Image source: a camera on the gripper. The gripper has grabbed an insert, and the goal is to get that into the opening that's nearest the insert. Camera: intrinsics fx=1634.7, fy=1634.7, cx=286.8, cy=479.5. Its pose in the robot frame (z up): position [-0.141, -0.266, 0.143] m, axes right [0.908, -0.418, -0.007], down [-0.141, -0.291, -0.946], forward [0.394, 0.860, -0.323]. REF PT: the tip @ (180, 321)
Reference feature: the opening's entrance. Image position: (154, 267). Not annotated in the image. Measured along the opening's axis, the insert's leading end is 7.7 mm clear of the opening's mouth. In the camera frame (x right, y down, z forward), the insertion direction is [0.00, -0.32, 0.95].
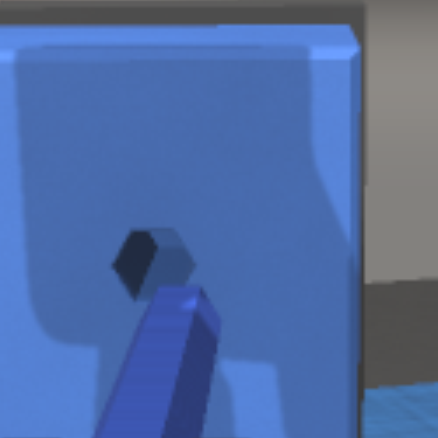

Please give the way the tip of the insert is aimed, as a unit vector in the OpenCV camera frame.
[0.00, -0.31, 0.95]

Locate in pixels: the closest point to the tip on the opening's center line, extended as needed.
(149, 278)

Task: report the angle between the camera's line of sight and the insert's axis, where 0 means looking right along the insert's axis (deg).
13

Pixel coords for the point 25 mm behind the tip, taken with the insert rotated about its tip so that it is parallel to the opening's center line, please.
(166, 370)

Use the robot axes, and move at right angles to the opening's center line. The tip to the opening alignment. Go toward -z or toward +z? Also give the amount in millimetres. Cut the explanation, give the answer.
6 mm +z

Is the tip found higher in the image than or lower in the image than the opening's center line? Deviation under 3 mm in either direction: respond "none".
Lower

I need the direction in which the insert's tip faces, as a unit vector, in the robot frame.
[0.42, 0.91, -0.02]

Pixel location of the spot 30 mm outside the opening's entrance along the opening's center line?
(133, 318)

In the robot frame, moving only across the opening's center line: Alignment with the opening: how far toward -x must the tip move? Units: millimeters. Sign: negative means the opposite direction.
4

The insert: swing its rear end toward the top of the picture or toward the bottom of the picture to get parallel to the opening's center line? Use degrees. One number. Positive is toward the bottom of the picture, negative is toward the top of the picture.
1

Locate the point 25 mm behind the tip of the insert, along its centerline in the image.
(167, 366)

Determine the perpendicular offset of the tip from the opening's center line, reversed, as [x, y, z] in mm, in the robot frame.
[-3.6, 1.7, 5.7]

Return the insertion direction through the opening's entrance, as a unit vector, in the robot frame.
[0.42, 0.91, 0.00]

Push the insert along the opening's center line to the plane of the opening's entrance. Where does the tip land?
(184, 308)

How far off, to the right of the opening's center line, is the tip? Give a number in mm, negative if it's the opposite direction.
4

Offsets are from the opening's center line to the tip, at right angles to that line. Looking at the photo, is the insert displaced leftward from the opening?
No

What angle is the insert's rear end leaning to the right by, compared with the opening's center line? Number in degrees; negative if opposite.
0
